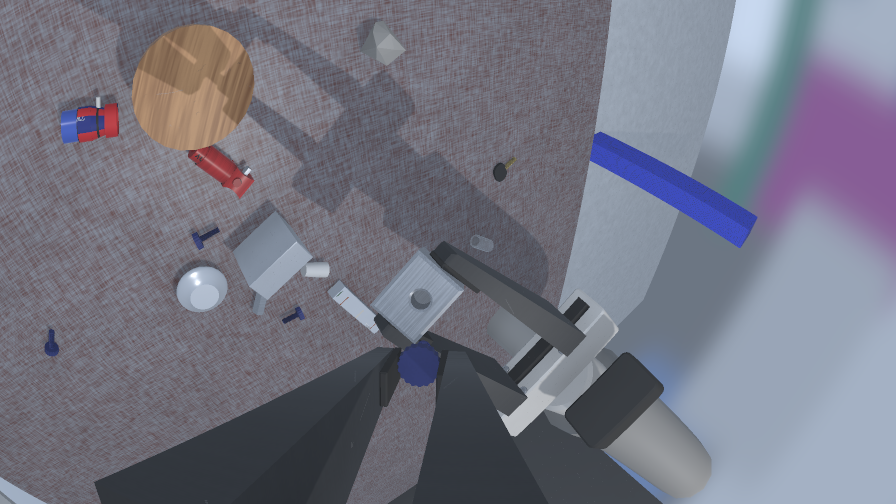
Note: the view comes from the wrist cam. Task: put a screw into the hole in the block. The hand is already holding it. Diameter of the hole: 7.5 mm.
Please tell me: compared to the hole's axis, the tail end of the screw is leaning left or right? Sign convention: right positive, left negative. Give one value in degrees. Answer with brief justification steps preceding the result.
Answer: Tip at (423, 347)
20 mm back along its center line: (419, 364)
If it were straight, that would be at (418, 364)
The difference has a component of 1.4 px right
At about 2.96 px/mm, that's 1.4 / 2.96 = 0.5 mm
Its tail end leans asin(0.5 / 20) = 1° that way, so its tip points left
Answer: 1

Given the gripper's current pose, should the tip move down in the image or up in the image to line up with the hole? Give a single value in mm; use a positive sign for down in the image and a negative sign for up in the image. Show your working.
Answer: Tip at (423, 347), hole at (420, 300)
Gap along the axis ≈ 0.2 mm
Pushed straight in, it lands at (423, 347)
Its miss has a component of 47.1 px down in the image
Scale that way ≈ 2.56 px/mm
Offset = 47.1 / 2.56 = 18.4 mm
Answer: -18.4
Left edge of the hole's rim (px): (410, 300)
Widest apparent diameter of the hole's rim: 20 px
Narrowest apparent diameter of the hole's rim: 19 px
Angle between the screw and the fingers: 2°
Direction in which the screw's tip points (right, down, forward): [0.01, -0.06, 1.00]
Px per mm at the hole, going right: 2.7
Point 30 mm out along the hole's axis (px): (411, 318)
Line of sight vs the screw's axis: 17°
